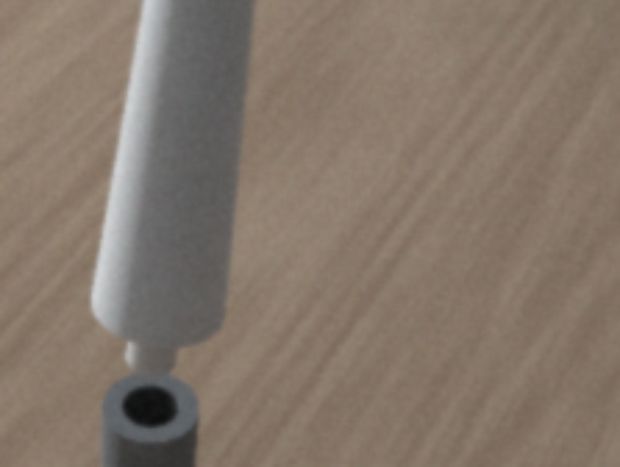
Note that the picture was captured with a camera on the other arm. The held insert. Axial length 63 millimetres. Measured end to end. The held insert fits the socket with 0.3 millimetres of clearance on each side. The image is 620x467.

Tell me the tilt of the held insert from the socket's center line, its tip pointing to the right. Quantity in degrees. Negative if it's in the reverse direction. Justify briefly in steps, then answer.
Tip at (151, 361)
20 mm back along its center line: (183, 122)
If it were straight, that would be at (159, 137)
The difference has a component of 24.1 px to the right
At about 15.79 px/mm, that's 24.1 / 15.79 = 1.5 mm
Its top leans asin(1.5 / 20) = 4° that way, so its tip points to the left
So: -4
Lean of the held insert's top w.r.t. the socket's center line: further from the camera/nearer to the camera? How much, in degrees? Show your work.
Tip at (151, 361)
20 mm back along its center line: (183, 122)
If it were straight, that would be at (159, 137)
The difference has a component of 17.6 px further from the camera
At about 9.45 px/mm, that's 17.6 / 9.45 = 1.9 mm
Its top leans asin(1.9 / 20) = 5° that way, so its tip points nearer to the camera
So: 5 degrees further
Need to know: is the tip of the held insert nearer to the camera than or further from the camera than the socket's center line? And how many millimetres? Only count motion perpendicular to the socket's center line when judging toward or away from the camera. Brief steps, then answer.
Tip at (151, 361), socket at (150, 406)
Gap along the axis ≈ 4.7 mm
Pushed straight in, it lands at (149, 405)
Its miss has a component of 0.7 px further from the camera
Scale that way ≈ 9.83 px/mm
Offset = 0.7 / 9.83 = 0.1 mm
So: 0.1 mm further
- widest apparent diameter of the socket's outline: 56 px
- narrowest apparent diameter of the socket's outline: 40 px
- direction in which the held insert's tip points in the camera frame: [-0.14, 0.77, 0.62]
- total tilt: 7 degrees
